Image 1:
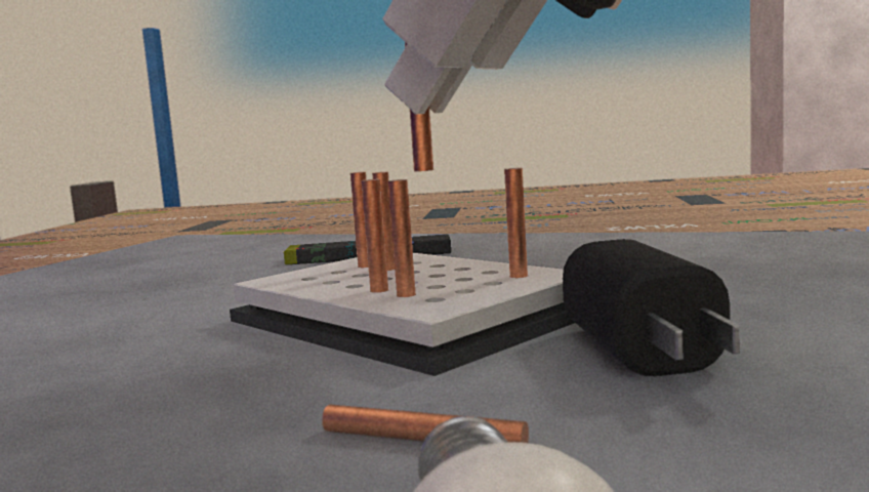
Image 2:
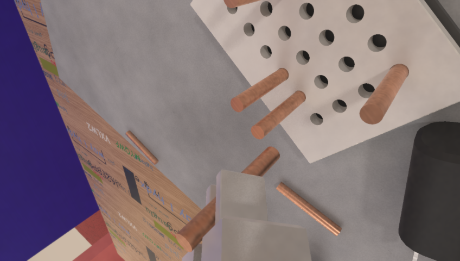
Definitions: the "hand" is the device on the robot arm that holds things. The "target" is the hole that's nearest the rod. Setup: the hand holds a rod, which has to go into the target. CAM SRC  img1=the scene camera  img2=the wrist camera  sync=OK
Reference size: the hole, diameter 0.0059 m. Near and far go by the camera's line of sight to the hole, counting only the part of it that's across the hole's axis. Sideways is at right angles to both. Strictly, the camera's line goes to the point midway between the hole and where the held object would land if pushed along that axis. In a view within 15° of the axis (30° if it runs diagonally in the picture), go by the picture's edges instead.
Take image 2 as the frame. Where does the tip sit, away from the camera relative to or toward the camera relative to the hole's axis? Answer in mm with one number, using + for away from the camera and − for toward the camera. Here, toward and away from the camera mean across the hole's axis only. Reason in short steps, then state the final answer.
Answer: Image 2: tip at [272, 153], hole at [316, 119]
Image 1: tip at [423, 170], hole at [435, 299]
Let g be the gap along the axis, d the offset away from image 2's camera, and s the offset to the right in image 2
s ≈ -2.9 mm
In image 2 it looks 18.5 mm out along the axis: 0.57 g + 0.82 d + 0.02 s = 18.5
In image 1 it looks 36.8 mm out along the axis: 0.97 g - 0.19 d - 0.12 s = 36.8
Solving: g = 37.0 mm, d = -3.1 mm
Final answer: -3.1
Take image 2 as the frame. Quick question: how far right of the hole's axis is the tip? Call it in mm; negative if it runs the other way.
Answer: -2.9
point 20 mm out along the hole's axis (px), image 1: [430, 230]
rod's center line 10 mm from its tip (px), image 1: [421, 135]
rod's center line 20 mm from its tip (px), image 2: [238, 187]
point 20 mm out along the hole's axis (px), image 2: [296, 140]
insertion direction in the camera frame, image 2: [0.60, -0.46, 0.65]
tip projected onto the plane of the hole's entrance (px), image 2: [315, 110]
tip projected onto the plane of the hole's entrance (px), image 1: [432, 296]
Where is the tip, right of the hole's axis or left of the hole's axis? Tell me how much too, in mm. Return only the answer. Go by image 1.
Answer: left, 0.7 mm
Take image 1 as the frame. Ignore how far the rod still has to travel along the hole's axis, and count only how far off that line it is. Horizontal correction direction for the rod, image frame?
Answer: right
